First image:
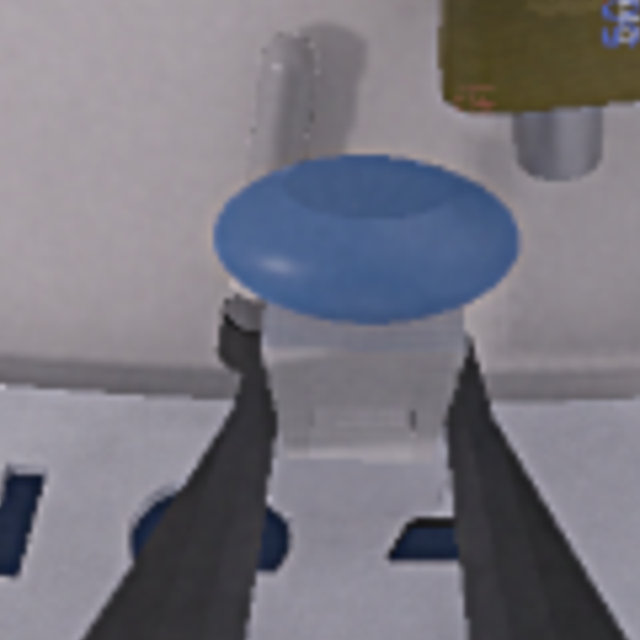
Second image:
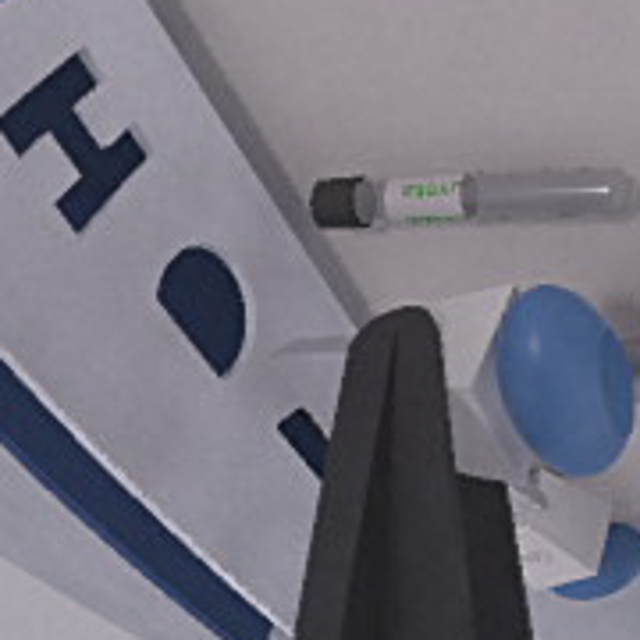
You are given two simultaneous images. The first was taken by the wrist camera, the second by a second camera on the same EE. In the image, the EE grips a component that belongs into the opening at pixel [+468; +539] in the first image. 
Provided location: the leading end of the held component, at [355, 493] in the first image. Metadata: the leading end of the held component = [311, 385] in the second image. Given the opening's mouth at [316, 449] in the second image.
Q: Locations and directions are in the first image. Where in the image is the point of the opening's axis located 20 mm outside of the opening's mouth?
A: [477, 468]
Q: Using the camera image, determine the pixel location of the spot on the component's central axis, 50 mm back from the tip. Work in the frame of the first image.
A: [364, 291]
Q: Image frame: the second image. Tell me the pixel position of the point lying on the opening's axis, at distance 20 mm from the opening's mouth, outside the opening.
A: [384, 449]
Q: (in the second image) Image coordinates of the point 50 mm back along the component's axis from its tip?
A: [516, 386]
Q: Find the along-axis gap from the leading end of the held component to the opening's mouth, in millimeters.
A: 10 mm
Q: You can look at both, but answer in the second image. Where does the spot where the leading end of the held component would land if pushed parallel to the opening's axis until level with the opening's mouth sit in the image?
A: [276, 386]
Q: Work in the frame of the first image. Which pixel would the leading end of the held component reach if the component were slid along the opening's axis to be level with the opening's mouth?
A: [355, 529]
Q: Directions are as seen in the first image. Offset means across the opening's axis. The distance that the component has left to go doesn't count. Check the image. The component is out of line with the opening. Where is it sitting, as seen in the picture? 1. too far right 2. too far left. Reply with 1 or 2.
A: 2
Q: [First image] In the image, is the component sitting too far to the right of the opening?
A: No
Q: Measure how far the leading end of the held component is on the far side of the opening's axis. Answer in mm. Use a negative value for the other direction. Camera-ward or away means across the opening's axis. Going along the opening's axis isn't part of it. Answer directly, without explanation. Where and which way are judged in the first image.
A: 1
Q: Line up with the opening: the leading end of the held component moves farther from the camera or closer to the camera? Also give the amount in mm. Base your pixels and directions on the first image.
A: Closer, 1 mm
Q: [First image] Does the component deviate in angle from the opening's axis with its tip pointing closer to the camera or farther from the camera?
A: Farther
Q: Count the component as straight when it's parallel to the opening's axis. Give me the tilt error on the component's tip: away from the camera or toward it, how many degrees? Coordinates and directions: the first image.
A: Away from the camera, 3°
